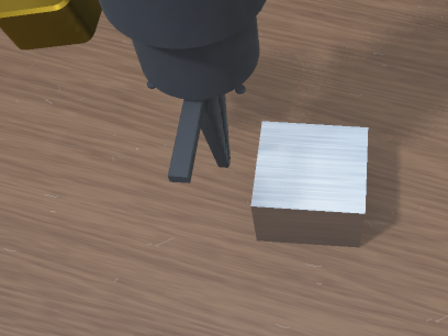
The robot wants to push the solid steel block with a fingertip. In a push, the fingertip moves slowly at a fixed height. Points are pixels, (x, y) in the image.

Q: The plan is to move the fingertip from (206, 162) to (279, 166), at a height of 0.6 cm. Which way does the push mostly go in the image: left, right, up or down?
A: right

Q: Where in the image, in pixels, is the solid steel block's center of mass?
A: (311, 185)

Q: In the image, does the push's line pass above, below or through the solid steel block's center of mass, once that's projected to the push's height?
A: Above it

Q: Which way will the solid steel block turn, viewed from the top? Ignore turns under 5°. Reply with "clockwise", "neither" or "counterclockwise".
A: clockwise
